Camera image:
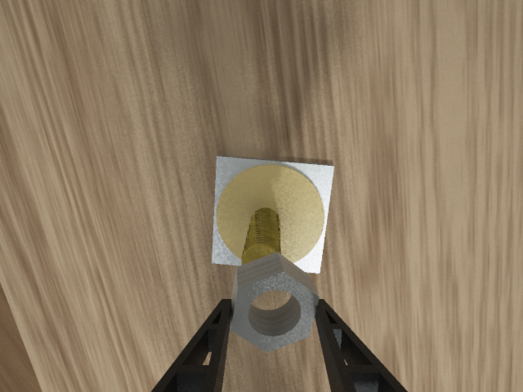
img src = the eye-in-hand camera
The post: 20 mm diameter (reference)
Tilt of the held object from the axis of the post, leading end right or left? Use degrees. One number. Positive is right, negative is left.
-8
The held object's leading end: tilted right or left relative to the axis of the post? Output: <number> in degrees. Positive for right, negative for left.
-8
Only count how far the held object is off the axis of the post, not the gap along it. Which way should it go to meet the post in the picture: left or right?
Left
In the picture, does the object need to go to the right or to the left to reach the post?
It needs to go to the left.
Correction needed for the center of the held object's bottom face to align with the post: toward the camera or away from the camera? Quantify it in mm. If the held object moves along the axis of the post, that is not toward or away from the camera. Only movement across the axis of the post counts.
Toward, 3.5 mm
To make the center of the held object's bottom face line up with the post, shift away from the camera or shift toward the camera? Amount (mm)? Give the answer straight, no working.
Toward, 3.5 mm
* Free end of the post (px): (260, 263)
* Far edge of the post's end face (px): (259, 279)
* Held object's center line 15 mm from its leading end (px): (274, 310)
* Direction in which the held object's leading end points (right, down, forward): [-0.10, -0.29, 0.95]
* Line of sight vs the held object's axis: 33 degrees
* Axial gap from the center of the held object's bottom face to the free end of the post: 17.8 mm
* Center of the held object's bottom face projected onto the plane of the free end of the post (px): (270, 270)
